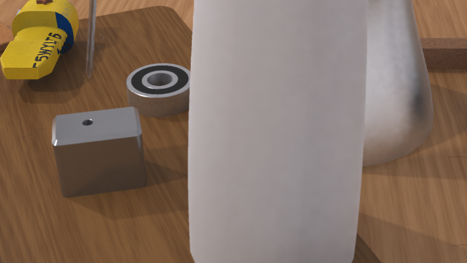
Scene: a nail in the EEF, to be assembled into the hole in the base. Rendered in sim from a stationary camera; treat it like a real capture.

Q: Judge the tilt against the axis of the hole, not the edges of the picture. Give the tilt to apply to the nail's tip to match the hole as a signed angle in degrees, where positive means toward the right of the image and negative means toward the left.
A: +9.9°
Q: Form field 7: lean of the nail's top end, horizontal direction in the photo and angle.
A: Right, 9.9°
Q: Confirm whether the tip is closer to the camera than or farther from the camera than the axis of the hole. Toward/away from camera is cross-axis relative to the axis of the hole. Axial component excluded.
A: closer
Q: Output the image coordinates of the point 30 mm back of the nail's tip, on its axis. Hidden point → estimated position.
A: [92, 9]
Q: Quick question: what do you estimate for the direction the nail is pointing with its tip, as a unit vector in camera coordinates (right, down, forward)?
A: [-0.14, 0.83, 0.54]
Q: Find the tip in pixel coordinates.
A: [88, 78]
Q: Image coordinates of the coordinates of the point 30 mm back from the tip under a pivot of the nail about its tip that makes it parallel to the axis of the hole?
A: [78, 10]
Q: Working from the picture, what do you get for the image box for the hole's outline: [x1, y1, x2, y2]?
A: [82, 119, 93, 125]
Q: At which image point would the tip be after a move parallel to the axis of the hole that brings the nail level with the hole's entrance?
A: [95, 123]
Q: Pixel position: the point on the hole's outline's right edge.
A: [93, 121]
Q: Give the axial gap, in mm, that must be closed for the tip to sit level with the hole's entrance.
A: 21.8 mm
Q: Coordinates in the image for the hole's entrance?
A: [87, 122]
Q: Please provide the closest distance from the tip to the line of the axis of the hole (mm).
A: 3.5 mm
